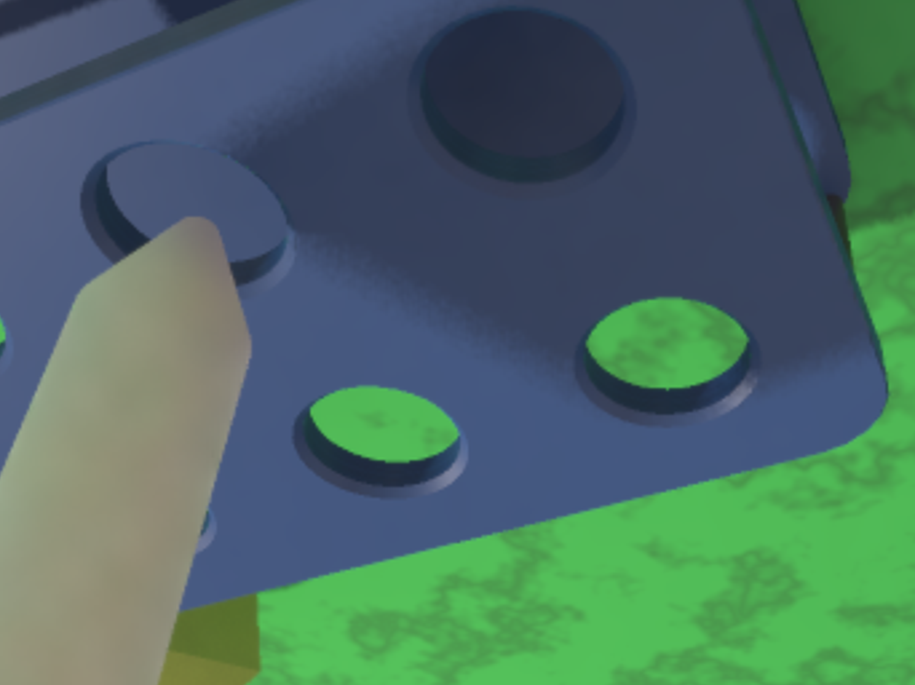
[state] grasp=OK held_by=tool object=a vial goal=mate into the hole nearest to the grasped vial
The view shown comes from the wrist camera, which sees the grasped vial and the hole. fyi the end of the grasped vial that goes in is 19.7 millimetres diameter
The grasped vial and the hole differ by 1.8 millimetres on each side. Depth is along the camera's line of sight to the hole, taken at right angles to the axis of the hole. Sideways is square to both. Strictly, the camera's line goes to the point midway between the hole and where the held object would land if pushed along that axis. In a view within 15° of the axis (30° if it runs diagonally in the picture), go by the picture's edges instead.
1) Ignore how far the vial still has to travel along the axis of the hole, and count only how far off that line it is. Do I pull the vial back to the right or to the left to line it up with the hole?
left
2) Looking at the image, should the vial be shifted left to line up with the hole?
Yes
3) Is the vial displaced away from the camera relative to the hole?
No
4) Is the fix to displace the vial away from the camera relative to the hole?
Yes
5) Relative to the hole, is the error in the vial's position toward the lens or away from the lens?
Toward the lens
